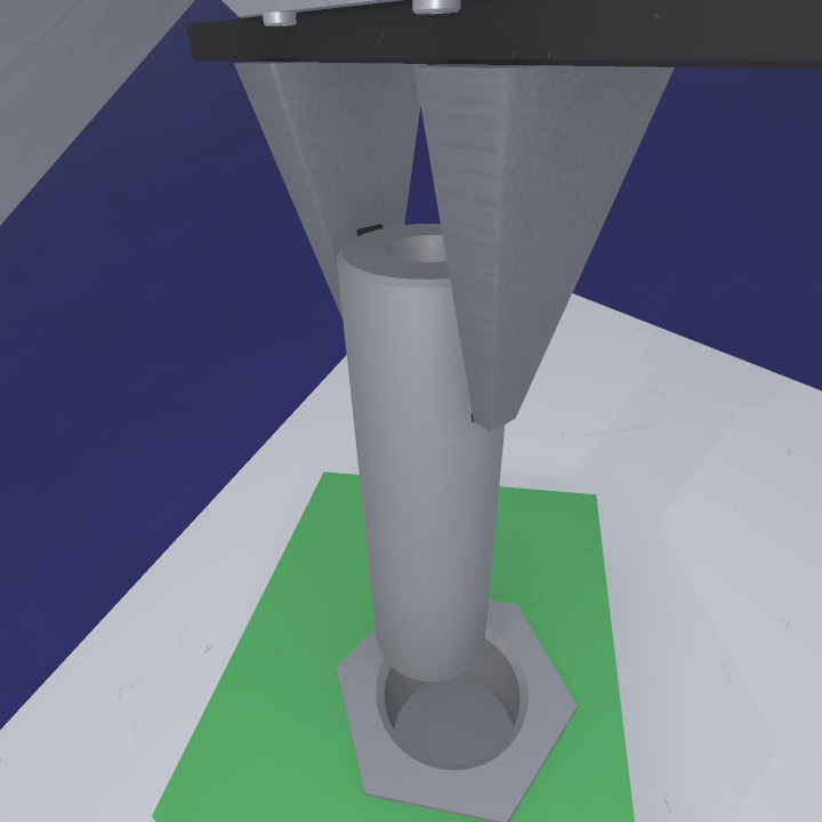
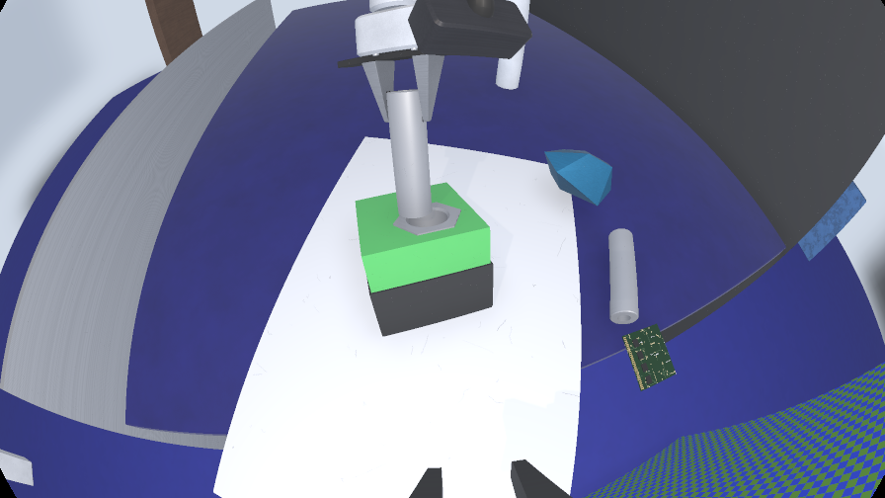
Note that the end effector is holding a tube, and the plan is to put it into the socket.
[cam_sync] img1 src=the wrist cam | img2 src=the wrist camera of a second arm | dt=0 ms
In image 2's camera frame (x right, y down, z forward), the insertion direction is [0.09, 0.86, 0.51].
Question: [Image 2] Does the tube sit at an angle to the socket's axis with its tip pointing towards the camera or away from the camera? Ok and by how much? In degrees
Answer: Towards, 1°

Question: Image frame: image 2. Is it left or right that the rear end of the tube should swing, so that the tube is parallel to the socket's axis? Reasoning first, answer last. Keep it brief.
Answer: Tip at [415, 211]
50 mm back along its center line: [410, 158]
If it were straight, that would be at [408, 158]
The difference has a component of 2.6 px right
At about 1.17 px/mm, that's 2.6 / 1.17 = 2.2 mm
Its rear end leans asin(2.2 / 50) = 3° that way, so its tip points left
So: Left

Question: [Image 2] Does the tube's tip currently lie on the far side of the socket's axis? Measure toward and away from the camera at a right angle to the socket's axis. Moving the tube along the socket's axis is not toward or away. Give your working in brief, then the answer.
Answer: Image 2: tip at [415, 211], socket at [427, 216]
Image 1: tip at [430, 627], socket at [451, 685]
Let g be the gap along the axis, d the offset away from image 2's camera, and s the offset to the right in image 2
s ≈ -10.4 mm
In image 2 it looks 6.5 mm out along the axis: 0.9 g + 0.44 d + 0.01 s = 6.5
In image 1 it looks 14.6 mm out along the axis: 0.48 g + 0.82 d - 0.31 s = 14.6
Solving: g = 0.8 mm, d = 13.4 mm
So: Yes
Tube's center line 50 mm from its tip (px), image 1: [429, 498]
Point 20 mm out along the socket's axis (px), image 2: [425, 195]
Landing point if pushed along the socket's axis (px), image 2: [415, 211]
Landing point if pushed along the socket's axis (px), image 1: [430, 629]

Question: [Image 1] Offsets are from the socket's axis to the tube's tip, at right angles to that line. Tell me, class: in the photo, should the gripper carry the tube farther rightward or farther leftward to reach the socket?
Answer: It should carry it farther rightward.
